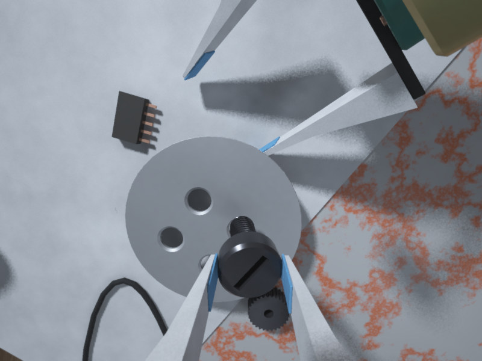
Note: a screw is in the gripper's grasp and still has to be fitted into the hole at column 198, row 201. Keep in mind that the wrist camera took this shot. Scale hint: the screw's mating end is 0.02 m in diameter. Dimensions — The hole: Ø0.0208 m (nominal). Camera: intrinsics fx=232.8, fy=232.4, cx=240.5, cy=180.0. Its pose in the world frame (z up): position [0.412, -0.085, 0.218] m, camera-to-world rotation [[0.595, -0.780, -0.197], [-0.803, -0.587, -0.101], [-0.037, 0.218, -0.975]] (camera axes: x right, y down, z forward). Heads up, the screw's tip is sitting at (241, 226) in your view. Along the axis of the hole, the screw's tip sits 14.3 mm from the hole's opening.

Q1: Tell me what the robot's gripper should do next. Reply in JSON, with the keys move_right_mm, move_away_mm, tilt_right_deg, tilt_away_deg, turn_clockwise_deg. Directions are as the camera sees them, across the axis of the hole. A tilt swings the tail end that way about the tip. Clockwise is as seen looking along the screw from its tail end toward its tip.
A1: {"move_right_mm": -40.4, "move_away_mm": -2.9, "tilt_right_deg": -8, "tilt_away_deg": -1, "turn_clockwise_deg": 0}

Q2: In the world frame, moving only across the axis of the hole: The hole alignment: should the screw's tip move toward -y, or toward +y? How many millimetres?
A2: +y, 39.5 mm

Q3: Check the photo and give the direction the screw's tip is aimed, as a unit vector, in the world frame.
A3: [-0.02, 0.14, -0.99]

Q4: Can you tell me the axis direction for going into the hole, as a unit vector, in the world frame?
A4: [0.00, 0.00, -1.00]

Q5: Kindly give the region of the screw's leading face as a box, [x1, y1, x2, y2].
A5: [230, 216, 252, 236]

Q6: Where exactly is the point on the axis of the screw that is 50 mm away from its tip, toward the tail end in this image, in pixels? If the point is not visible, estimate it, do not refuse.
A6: (249, 266)

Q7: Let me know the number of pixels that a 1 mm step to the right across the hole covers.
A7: 1.2

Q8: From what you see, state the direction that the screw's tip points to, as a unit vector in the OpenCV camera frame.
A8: [-0.09, -0.28, 0.95]

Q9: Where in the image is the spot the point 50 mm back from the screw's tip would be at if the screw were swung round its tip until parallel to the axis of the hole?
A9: (239, 261)

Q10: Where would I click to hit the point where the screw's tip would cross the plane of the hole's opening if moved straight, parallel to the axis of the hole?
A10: (242, 219)

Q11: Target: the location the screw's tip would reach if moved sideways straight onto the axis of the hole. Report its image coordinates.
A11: (194, 206)
